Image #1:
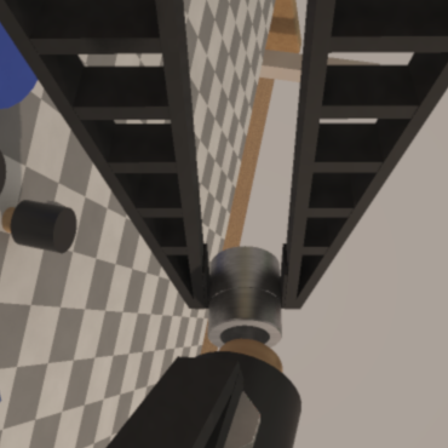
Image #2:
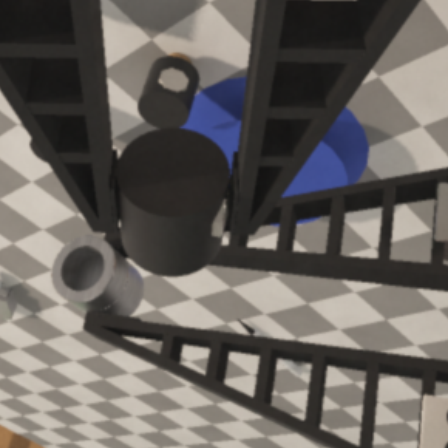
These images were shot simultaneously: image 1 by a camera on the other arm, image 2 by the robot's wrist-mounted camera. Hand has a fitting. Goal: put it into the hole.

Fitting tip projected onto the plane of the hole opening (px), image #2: (200, 283)
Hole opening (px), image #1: (244, 337)
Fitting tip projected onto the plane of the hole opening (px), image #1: (250, 262)

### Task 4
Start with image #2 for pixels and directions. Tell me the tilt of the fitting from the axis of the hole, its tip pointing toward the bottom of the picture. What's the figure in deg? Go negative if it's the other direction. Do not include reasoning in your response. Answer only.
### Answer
11

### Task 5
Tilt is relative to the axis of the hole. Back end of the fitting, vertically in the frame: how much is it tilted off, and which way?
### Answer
11°, up

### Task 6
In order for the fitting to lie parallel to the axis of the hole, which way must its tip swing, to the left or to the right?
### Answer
Right
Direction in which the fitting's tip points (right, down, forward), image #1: [0.26, -0.63, 0.73]

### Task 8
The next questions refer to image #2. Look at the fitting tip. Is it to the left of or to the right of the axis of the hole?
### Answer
Right
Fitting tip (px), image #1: (250, 361)
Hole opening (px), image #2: (82, 268)

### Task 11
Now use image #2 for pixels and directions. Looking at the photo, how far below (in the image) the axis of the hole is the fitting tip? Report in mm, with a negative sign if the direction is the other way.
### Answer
8.5
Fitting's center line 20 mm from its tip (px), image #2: (172, 205)
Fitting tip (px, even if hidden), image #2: (171, 252)
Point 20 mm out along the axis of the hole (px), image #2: (51, 244)
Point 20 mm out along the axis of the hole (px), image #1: (244, 406)
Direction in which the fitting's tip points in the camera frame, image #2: [-0.01, 0.59, 0.81]

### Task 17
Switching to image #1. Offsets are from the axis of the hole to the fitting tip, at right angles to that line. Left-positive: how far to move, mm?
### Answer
1.3 mm
